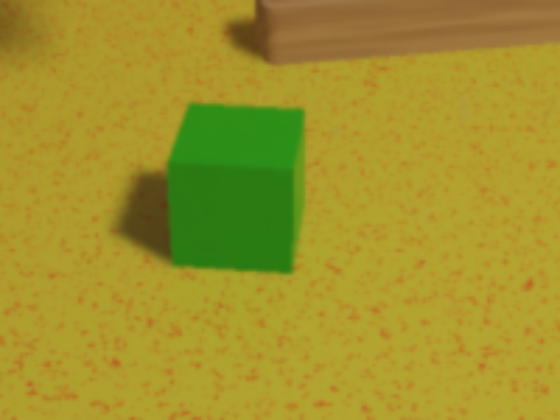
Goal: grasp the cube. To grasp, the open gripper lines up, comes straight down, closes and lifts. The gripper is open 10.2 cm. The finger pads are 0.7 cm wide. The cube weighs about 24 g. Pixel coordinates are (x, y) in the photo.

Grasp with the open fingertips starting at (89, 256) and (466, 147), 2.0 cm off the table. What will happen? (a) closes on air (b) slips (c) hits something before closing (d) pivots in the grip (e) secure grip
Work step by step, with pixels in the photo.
Way in: clear.
The fingers overlap it by 1.0 cm from their tips.
They meet a corner or a slope.
That's too steep for friction to hold.
Answer: b
